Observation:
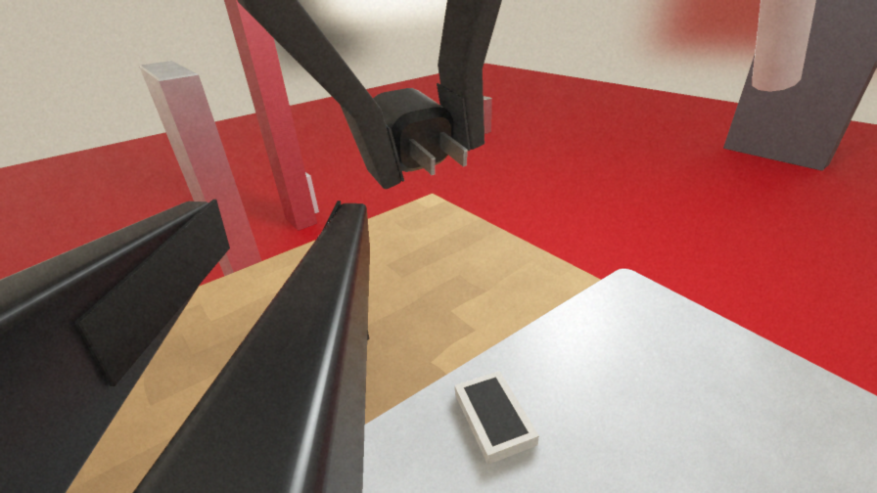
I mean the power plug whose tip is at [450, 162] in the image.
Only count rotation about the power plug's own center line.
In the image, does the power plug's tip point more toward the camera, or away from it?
toward
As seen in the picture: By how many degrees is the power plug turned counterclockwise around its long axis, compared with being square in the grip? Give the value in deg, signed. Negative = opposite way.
-11
